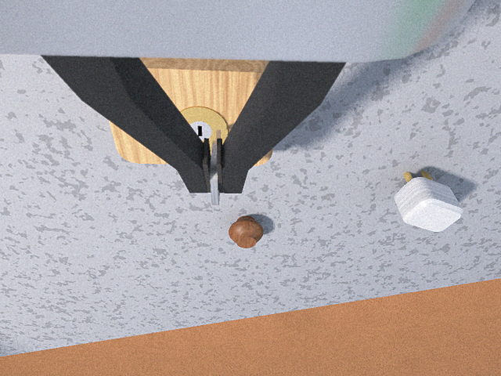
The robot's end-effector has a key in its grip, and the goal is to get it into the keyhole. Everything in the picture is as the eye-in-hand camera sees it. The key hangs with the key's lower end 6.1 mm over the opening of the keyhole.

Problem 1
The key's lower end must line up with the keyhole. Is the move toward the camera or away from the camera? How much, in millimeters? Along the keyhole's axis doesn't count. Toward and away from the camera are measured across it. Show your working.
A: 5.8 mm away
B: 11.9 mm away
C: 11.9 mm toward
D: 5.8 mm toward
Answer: Tip at [218, 131], keyhole at [200, 131]
Gap along the axis ≈ 6.1 mm
Pushed straight in, it lands at [219, 124]
Its miss has a component of 8.8 px toward the camera
Scale that way ≈ 1.53 px/mm
Offset = 8.8 / 1.53 = 5.8 mm
Answer: A
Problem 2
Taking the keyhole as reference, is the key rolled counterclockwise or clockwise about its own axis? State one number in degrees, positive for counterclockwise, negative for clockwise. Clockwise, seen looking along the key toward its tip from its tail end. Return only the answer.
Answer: 1
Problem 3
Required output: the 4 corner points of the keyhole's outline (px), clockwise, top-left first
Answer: [197, 125], [201, 125], [202, 136], [198, 136]
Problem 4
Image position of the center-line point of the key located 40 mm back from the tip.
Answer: [214, 187]
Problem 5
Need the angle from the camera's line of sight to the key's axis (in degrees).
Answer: 38°
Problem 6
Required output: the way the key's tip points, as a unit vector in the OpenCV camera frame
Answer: [-0.02, -0.73, 0.68]
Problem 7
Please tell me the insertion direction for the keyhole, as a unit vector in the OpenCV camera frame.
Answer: [-0.03, -0.72, 0.70]
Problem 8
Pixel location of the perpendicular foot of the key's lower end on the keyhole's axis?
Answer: [199, 138]
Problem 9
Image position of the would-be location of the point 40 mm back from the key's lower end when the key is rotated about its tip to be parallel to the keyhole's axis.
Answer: [216, 186]
